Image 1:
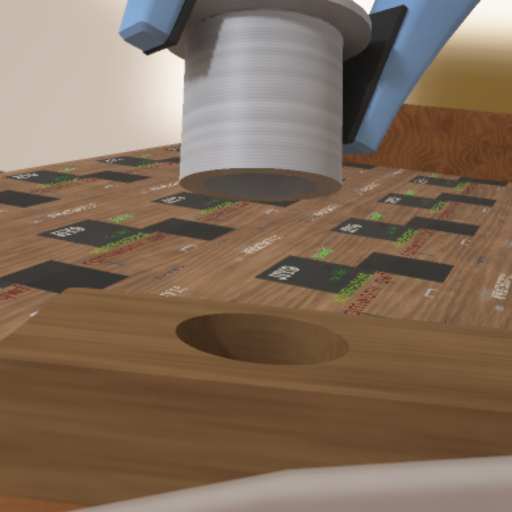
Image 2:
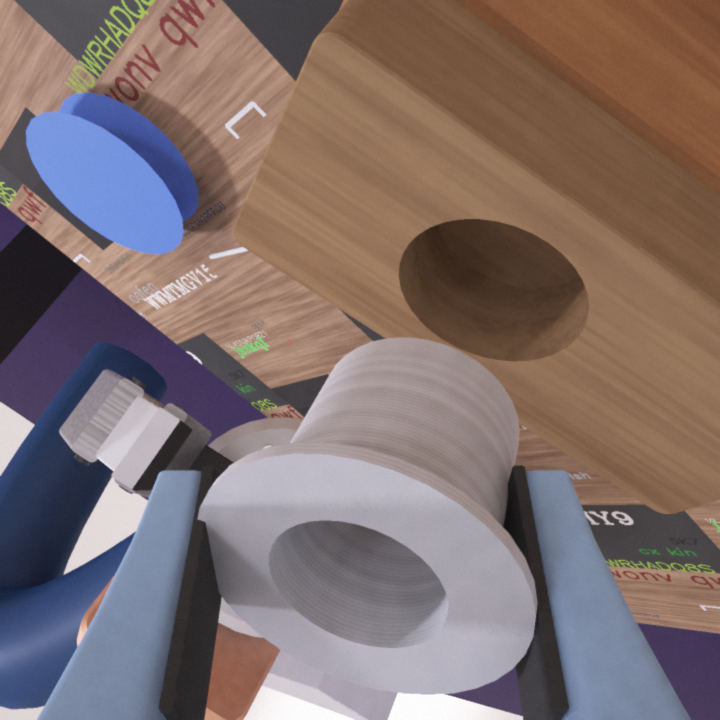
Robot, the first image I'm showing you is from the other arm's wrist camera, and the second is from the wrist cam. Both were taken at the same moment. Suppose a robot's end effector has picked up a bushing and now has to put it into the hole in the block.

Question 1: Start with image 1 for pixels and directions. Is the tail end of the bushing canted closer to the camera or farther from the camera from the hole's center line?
farther
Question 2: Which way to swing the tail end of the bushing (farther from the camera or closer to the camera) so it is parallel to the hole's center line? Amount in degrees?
closer, 17.1°
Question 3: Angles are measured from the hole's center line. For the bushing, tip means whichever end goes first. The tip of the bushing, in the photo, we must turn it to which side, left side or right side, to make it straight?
left
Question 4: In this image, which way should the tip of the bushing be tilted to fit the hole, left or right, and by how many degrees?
Left, 3.5 degrees
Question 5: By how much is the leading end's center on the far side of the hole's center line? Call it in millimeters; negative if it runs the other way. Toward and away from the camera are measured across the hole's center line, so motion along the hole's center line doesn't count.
-1.2
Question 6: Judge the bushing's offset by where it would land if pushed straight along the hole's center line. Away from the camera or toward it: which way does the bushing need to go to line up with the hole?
away
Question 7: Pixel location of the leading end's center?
[260, 186]
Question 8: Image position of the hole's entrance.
[261, 336]
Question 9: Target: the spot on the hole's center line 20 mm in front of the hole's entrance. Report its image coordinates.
[270, 241]
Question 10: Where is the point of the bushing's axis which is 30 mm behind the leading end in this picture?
[263, 45]
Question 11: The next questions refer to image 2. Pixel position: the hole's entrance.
[489, 296]
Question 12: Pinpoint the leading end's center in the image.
[417, 422]
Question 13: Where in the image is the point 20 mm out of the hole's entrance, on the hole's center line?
[457, 377]
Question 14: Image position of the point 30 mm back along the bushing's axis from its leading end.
[363, 566]
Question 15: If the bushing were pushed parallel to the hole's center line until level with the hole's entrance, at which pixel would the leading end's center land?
[472, 290]
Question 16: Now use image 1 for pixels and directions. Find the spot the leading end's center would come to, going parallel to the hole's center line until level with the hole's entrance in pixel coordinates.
[246, 336]
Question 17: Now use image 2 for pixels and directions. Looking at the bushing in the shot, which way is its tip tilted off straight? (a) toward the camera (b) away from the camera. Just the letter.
b
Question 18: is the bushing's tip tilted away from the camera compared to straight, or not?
yes
